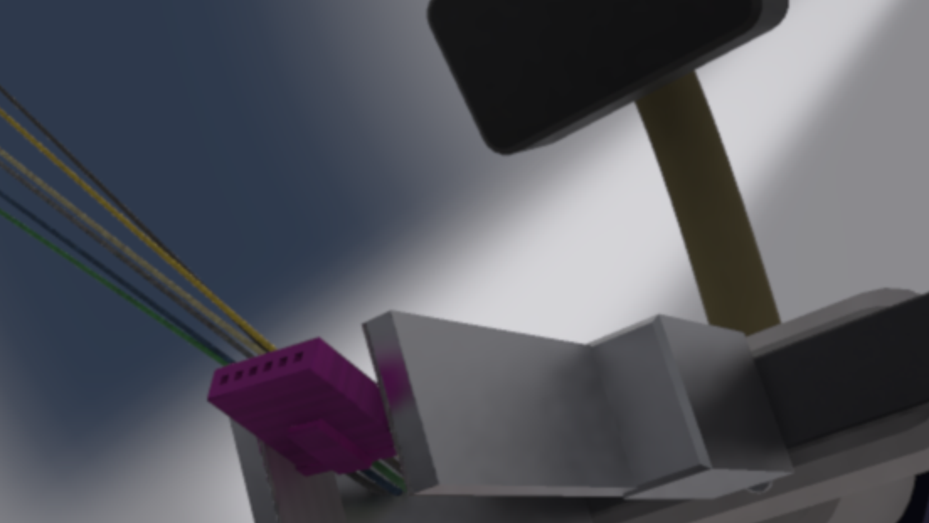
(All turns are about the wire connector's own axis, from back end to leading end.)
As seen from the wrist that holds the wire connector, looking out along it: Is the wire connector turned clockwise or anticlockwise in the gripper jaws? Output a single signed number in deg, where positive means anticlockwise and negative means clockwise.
9
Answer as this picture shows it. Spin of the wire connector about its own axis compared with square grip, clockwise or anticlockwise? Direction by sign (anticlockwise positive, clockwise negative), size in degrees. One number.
-9
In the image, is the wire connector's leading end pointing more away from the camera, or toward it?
Toward
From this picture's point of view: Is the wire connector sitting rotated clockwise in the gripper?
Yes
